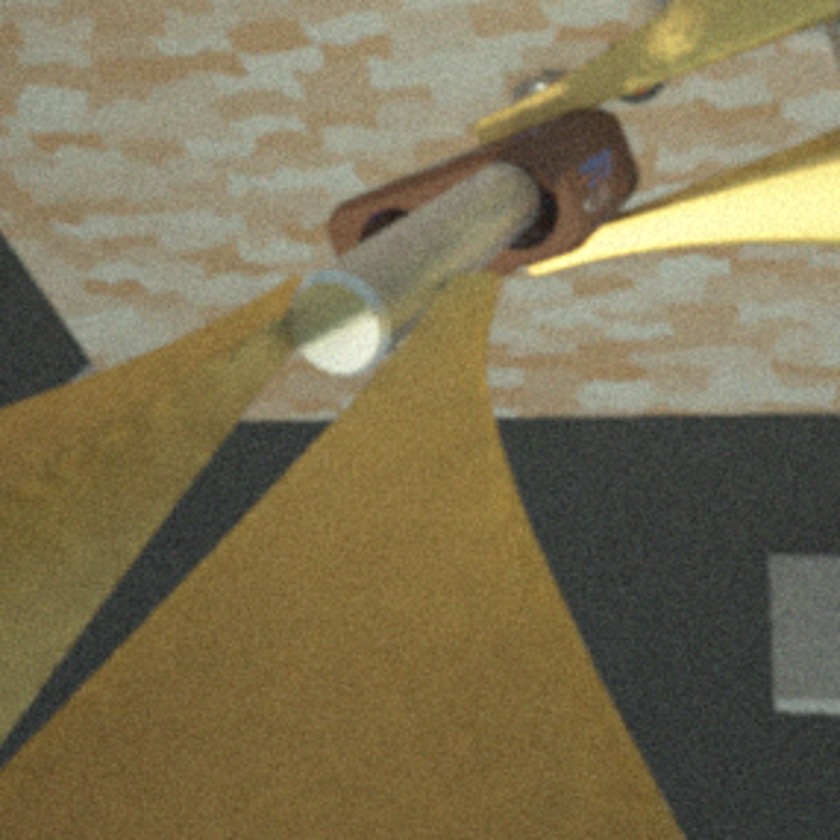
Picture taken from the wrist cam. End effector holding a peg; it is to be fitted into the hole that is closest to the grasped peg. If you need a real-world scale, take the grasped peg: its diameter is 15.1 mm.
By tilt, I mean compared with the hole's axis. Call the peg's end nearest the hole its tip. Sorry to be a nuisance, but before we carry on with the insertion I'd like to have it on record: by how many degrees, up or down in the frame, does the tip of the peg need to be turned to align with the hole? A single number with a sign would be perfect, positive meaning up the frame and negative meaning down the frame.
-2°
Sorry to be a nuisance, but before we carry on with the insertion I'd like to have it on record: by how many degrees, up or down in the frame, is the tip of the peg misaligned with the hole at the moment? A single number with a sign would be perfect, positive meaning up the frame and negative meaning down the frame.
+2°
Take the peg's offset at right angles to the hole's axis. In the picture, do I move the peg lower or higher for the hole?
Move it lower in the picture.
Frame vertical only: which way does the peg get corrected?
Toward the bottom
